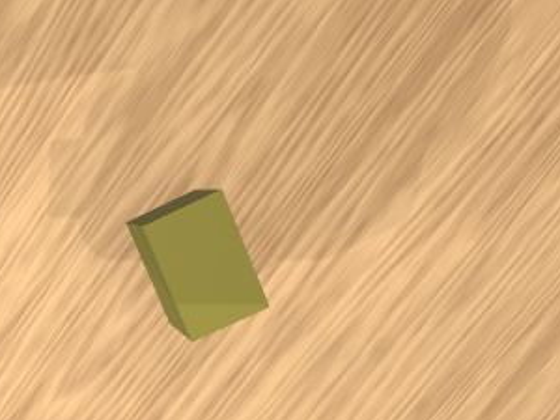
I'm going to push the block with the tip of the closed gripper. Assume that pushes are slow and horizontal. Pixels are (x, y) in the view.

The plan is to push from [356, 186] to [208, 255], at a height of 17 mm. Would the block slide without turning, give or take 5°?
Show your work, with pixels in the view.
In the view, it goes mostly left.
The center of mass is at [193, 262].
The push's line passes through the center of mass.
Pushing left, through the center of mass, slides it with almost no turn.
Answer: Yes.
